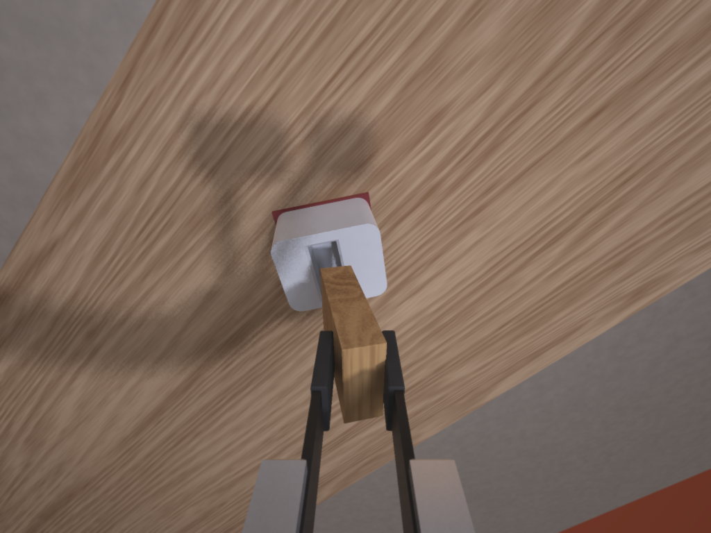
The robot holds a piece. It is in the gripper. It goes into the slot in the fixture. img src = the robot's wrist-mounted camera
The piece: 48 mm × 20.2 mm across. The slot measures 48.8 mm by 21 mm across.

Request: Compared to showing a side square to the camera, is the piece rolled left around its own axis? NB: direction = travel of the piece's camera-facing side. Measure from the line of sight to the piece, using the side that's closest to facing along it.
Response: No

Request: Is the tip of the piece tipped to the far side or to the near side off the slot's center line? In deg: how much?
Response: Far side, 5 degrees

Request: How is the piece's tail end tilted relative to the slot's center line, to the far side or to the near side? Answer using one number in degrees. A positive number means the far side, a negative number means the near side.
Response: -5

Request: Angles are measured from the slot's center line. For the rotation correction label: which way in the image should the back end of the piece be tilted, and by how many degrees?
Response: Left, 6°

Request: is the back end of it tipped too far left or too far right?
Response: right

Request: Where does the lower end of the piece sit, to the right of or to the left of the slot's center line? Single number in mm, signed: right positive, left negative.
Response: +3.6

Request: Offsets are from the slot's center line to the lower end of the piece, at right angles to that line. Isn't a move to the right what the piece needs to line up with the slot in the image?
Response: No

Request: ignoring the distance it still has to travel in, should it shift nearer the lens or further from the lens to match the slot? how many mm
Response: nearer the lens, 1.8 mm

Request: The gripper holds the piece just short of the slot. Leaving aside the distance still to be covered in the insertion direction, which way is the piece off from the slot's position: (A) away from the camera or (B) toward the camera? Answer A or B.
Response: A

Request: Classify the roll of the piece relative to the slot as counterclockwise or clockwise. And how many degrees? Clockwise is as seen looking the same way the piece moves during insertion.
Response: Clockwise, 10 degrees

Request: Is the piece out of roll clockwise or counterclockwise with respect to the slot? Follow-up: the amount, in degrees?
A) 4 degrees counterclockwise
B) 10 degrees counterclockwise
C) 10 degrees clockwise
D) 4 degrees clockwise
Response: C

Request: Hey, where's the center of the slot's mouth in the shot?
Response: (329, 272)

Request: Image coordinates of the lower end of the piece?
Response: (336, 297)

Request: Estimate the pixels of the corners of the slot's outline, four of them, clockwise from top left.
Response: (307, 248), (336, 242), (348, 294), (322, 300)

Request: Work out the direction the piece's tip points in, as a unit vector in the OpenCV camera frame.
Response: [-0.22, -0.45, 0.87]

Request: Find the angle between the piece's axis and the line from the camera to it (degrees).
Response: 34 degrees

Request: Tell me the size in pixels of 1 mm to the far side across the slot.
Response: 1.1

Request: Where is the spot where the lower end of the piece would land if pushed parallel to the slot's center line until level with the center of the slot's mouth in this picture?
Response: (333, 274)
